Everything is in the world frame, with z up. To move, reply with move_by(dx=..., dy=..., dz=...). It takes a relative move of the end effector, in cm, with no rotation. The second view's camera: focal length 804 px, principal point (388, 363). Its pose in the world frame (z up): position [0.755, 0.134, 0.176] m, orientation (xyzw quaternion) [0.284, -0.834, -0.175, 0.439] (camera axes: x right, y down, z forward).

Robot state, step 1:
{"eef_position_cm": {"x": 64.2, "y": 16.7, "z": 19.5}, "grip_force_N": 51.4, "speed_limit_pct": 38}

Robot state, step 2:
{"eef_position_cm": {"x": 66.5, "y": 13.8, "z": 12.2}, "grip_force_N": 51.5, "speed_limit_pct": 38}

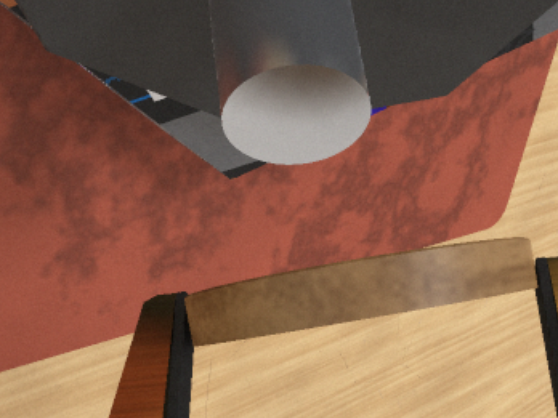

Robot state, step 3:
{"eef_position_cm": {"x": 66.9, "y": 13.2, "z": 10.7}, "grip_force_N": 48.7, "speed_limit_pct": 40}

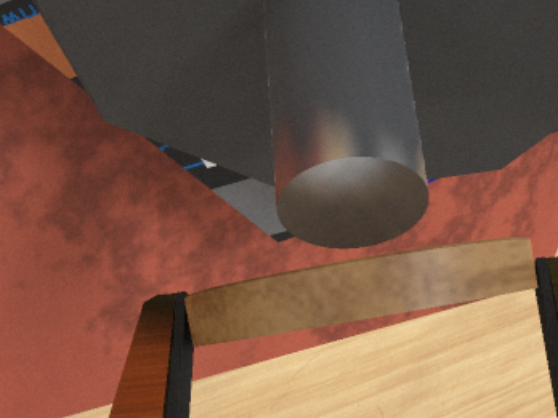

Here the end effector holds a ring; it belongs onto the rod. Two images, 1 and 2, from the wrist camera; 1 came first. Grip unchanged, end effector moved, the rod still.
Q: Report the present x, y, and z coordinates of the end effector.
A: {"x": 66.9, "y": 13.2, "z": 10.7}

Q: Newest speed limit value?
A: 40%

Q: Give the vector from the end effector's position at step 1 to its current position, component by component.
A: {"x": 2.7, "y": -3.5, "z": -8.8}
